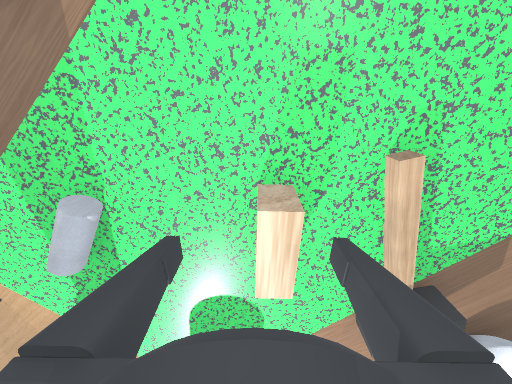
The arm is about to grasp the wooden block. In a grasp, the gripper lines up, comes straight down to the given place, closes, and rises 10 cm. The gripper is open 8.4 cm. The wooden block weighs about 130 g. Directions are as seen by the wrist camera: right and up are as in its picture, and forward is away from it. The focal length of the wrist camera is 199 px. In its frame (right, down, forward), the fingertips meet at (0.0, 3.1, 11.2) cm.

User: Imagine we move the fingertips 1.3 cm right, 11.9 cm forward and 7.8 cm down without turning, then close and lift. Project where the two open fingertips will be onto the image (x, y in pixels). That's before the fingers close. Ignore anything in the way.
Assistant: (231, 285) and (303, 286)

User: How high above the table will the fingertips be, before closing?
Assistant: 2.9 cm

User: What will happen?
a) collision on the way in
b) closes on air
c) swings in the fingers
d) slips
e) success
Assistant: b
